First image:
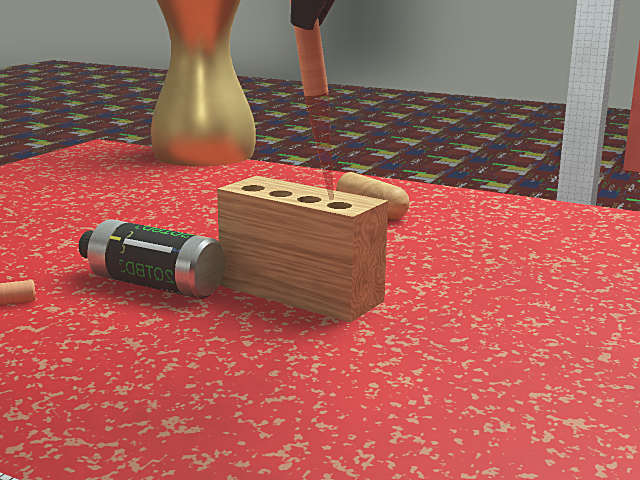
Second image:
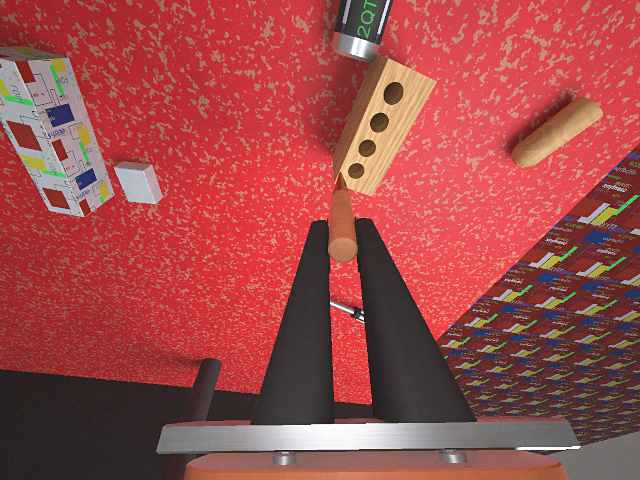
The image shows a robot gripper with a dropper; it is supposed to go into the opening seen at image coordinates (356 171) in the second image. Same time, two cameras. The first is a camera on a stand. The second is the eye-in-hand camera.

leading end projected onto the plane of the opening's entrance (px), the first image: (331, 212)
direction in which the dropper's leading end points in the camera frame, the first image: [0.14, 0.93, 0.33]
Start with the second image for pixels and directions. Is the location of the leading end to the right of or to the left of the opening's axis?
left
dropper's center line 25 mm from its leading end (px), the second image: (340, 184)
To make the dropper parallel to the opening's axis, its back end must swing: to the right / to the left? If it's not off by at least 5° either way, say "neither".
neither
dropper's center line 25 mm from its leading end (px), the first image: (324, 149)
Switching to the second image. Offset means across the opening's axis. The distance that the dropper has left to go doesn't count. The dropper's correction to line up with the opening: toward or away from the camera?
Away
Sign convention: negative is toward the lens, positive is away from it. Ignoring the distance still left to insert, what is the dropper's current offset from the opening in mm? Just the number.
-4
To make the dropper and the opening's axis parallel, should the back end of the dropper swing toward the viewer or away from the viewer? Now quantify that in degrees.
9° away
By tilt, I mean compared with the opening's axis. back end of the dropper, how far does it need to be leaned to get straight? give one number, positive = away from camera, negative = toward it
+9°
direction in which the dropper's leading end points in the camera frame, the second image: [0.06, -0.52, 0.85]
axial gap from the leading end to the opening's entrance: 6 mm
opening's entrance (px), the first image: (339, 205)
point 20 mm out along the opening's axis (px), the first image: (340, 166)
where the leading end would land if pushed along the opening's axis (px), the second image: (340, 169)
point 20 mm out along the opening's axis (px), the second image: (359, 183)
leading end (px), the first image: (331, 199)
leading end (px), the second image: (340, 173)
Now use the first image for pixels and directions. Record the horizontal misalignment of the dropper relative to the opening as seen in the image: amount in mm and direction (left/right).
4 mm left
